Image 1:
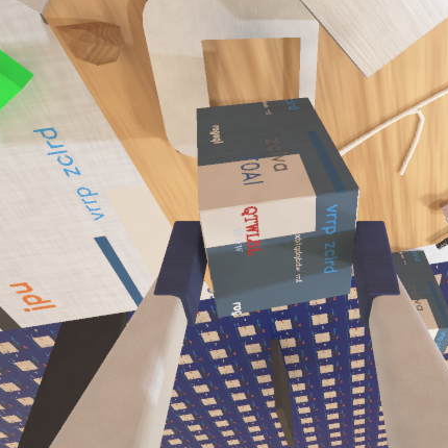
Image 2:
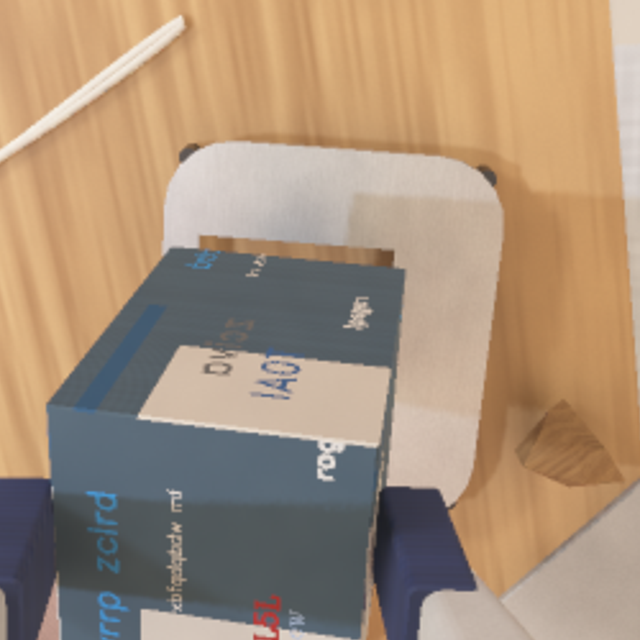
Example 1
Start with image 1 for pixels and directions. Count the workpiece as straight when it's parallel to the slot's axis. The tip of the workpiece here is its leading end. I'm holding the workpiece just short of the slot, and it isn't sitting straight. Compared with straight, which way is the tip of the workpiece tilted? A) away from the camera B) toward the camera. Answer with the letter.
A
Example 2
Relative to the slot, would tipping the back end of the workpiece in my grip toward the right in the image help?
No
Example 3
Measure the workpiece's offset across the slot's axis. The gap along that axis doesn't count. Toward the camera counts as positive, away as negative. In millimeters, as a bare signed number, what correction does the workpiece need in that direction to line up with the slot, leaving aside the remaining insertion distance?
10.5
